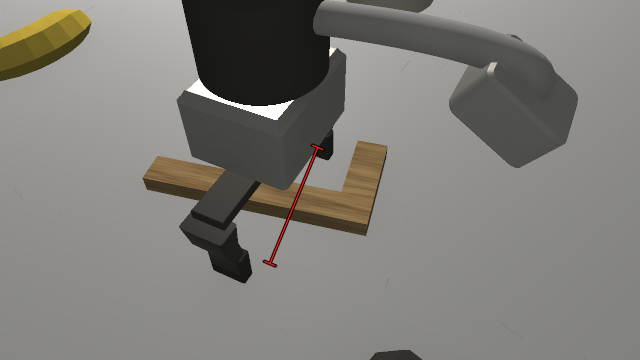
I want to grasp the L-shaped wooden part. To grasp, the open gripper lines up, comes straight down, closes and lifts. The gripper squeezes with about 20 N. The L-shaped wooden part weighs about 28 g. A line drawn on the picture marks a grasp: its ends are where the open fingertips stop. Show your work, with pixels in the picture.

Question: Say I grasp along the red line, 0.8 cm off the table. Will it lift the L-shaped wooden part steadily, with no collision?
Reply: Open fingertips: (269, 263) and (317, 147)
Way in: clear.
The fingers overlap it by 0.4 cm from their tips.
Width at the pads: 2.0 cm
Once gripped, the pads press on it head-on.
Weight: about 28 g
Center of mass: (284, 188), 1.4 cm horizontally from the middle of where it's gripped
The pads can hold that.
Answer: Yes.
